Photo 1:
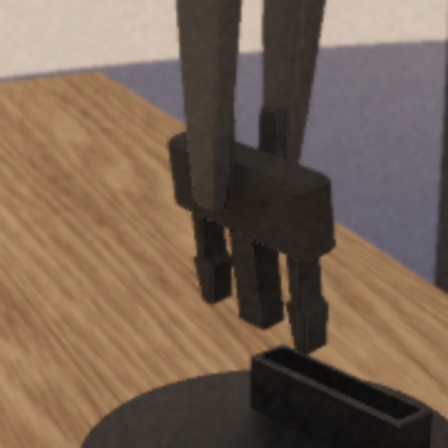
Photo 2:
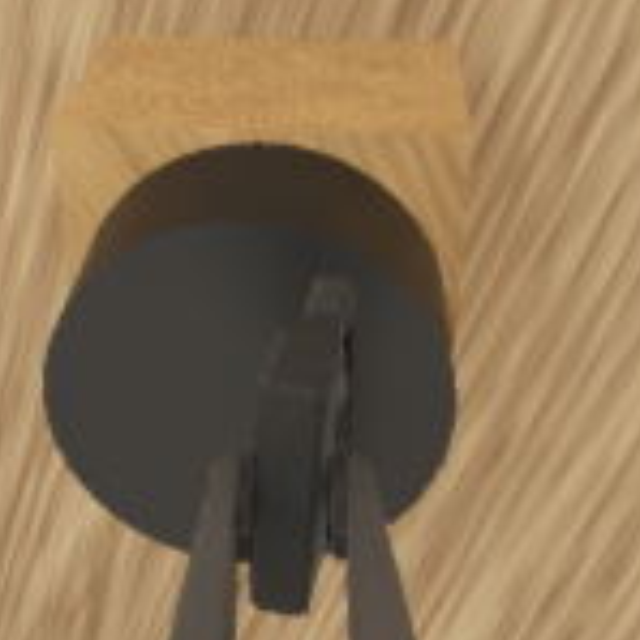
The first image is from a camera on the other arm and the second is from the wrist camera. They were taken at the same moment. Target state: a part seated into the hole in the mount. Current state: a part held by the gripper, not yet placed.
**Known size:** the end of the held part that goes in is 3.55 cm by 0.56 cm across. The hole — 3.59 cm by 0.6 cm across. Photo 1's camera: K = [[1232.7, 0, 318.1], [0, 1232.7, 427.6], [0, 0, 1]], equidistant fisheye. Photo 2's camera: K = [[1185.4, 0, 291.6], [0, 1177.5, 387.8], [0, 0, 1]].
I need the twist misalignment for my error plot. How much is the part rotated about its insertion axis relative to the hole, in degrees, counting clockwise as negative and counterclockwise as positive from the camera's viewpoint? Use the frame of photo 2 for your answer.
-3°

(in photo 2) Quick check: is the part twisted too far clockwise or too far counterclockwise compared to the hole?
clockwise

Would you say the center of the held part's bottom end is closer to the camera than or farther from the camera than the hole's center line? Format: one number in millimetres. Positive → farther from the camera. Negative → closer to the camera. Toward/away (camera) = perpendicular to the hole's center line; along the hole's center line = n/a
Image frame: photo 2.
-22
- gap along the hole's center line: 5 mm
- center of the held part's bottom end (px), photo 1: (262, 321)
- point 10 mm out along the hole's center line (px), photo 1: (339, 331)
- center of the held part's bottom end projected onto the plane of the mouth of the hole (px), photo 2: (330, 352)
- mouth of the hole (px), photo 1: (337, 381)

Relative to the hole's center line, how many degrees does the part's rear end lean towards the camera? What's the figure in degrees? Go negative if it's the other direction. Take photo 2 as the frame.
-1

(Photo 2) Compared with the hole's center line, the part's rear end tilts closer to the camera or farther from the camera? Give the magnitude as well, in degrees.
1° farther
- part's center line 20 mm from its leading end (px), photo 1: (252, 227)
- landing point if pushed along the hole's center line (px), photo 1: (262, 343)
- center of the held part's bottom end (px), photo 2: (329, 368)
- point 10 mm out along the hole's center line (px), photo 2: (320, 499)

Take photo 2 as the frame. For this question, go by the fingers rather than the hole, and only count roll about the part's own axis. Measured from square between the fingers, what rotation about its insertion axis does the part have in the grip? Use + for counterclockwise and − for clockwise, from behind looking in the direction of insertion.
-3°

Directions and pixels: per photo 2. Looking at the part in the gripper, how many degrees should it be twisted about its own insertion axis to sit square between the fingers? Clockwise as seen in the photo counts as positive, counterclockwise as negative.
-3°
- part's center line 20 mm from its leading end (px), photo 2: (305, 445)

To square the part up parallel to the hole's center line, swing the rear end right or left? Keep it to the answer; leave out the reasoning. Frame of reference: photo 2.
right
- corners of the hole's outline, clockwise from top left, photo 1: (259, 355), (282, 346), (422, 409), (399, 420)
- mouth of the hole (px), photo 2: (322, 461)

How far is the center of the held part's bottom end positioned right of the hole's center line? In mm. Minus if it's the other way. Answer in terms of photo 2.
0
